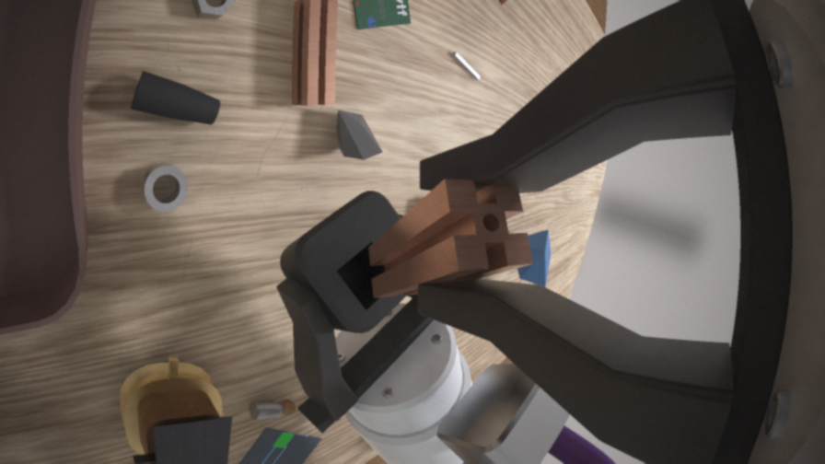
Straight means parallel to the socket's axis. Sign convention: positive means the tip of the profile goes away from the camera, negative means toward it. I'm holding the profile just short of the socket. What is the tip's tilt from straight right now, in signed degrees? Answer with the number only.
11
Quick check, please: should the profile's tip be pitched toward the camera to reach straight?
Yes
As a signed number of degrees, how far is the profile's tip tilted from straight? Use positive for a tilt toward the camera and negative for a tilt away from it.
-11°
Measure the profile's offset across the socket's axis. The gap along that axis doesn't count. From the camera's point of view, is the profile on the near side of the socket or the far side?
The far side.
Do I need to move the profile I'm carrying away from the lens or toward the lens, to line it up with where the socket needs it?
I need to move it toward the lens.
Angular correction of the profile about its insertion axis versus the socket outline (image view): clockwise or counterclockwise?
counterclockwise
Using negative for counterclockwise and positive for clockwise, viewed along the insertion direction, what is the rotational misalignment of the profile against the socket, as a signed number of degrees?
+35°
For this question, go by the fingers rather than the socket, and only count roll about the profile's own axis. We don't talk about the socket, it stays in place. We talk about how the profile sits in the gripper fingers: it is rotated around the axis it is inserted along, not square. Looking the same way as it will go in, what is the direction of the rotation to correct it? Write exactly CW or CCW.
CW
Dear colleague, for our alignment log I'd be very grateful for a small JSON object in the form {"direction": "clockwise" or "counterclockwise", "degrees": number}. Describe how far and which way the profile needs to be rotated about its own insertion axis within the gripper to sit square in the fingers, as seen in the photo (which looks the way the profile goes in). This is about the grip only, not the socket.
{"direction": "clockwise", "degrees": 3}
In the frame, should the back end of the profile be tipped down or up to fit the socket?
down
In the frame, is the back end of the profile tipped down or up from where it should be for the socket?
up
